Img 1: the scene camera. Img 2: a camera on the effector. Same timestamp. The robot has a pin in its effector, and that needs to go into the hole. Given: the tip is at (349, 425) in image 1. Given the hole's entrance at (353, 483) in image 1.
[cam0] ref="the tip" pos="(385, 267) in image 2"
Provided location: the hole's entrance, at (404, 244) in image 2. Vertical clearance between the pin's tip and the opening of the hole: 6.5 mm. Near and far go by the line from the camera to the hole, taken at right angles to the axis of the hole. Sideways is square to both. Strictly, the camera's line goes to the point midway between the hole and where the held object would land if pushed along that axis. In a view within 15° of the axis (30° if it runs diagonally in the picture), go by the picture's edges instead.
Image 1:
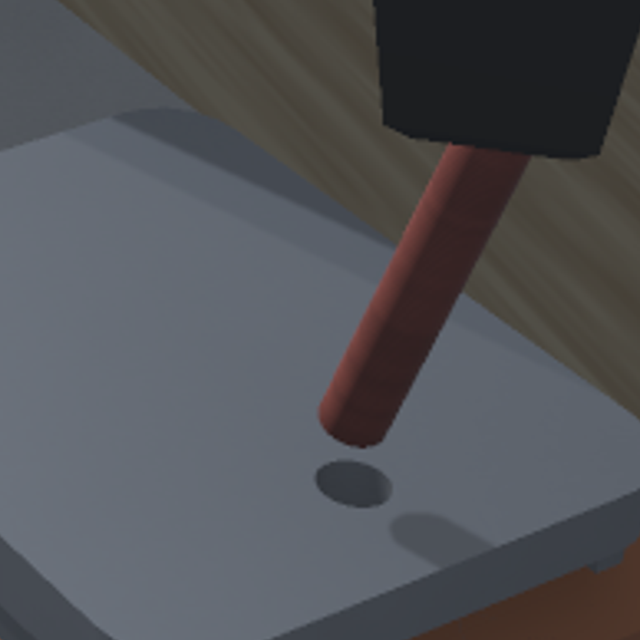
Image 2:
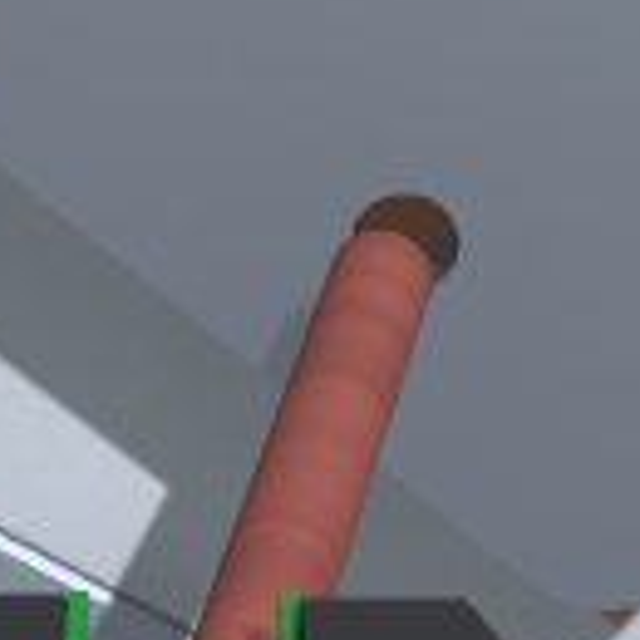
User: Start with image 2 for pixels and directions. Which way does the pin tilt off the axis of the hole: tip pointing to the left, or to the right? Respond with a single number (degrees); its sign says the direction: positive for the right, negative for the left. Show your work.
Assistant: Tip at (385, 267)
30 mm back along its center line: (269, 605)
If it were straight, that would be at (369, 513)
The difference has a component of 96.2 px to the left
At about 21.08 px/mm, that's 96.2 / 21.08 = 4.6 mm
Its rear end leans asin(4.6 / 30) = 9° that way, so its tip points to the right
Final answer: 9
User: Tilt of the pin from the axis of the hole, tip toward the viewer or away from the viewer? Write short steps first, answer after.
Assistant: Tip at (385, 267)
30 mm back along its center line: (269, 605)
If it were straight, that would be at (369, 513)
The difference has a component of 106.4 px away from the viewer
At about 18.67 px/mm, that's 106.4 / 18.67 = 5.7 mm
Its rear end leans asin(5.7 / 30) = 11° that way, so its tip points toward the viewer
Final answer: Toward
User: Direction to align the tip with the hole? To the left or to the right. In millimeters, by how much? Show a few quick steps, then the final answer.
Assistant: Tip at (385, 267), hole at (404, 244)
Gap along the axis ≈ 6.5 mm
Pushed straight in, it lands at (388, 224)
Its miss has a component of 18.0 px to the left
Scale that way ≈ 17.36 px/mm
Offset = 18.0 / 17.36 = 1.0 mm
Final answer: 1.0 mm right
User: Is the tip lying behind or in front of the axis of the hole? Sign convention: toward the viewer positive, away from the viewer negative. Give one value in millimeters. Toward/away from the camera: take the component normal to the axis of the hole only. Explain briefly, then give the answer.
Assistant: Image 2: tip at (385, 267), hole at (404, 244)
Image 1: tip at (349, 425), hole at (353, 483)
Let g be the gap along the axis, d the offset away from image 2's camera, and s the offset to the right in image 2
s ≈ -1.0 mm
In image 2 it looks 1.4 mm out along the axis: 0.38 g + 0.93 d + 0.01 s = 1.4
In image 1 it looks 4.6 mm out along the axis: 0.8 g - 0.04 d + 0.6 s = 4.6
Solving: g = 6.4 mm, d = -1.1 mm
Final answer: 1.1
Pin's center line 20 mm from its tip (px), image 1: (432, 264)
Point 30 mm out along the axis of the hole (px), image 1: (416, 186)
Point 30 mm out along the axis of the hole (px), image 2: (393, 475)
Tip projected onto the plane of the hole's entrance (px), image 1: (337, 487)
